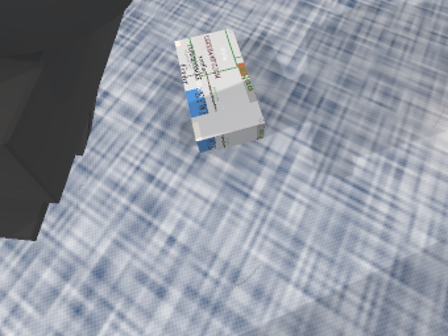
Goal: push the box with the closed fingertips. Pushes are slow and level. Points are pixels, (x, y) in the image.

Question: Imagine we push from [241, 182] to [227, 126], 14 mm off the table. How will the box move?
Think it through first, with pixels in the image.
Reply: In the image, it goes mostly up.
The center of mass is at [217, 87].
The push's line passes through the center of mass.
Pushing up, through the center of mass, slides it with almost no turn.
Answer: It slides along with almost no turn.
